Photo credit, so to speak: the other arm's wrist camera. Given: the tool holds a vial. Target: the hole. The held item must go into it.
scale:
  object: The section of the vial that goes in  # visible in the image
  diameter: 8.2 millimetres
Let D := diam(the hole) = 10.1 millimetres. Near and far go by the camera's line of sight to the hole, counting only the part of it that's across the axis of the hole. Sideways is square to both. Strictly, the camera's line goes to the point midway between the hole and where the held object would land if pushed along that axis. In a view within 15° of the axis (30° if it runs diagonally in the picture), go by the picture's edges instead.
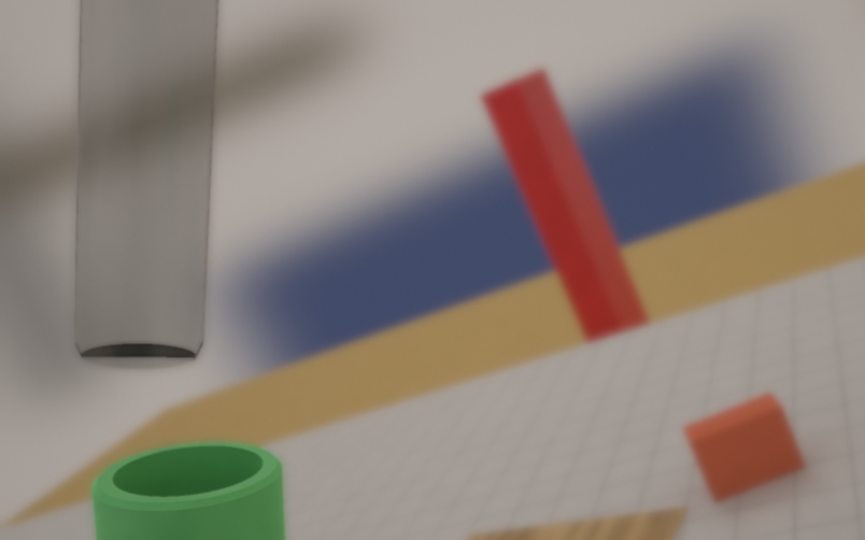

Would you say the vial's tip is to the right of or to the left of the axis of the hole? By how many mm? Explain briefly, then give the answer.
Tip at [139, 355], hole at [189, 469]
Gap along the axis ≈ 8.7 mm
Pushed straight in, it lands at [148, 478]
Its miss has a component of 41.6 px to the left
Scale that way ≈ 15.37 px/mm
Offset = 41.6 / 15.37 = 2.7 mm
So: left, 2.7 mm

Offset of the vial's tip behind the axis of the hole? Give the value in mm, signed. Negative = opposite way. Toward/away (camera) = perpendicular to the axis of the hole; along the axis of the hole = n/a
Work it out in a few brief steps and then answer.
Tip at [139, 355], hole at [189, 469]
Gap along the axis ≈ 8.7 mm
Pushed straight in, it lands at [148, 478]
Its miss has a component of 4.6 px toward the viewer
Scale that way ≈ 4.85 px/mm
Offset = 4.6 / 4.85 = 0.9 mm
So: -0.9

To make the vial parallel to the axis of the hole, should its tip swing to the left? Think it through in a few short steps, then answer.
Tip at [139, 355]
20 mm back along its center line: [149, 50]
If it were straight, that would be at [118, 48]
The difference has a component of 31.5 px to the right
At about 17.07 px/mm, that's 31.5 / 17.07 = 1.8 mm
Its rear end leans asin(1.8 / 20) = 5° that way, so its tip points to the left
So: no
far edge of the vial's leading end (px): [140, 342]
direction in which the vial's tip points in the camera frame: [-0.10, 0.98, 0.17]
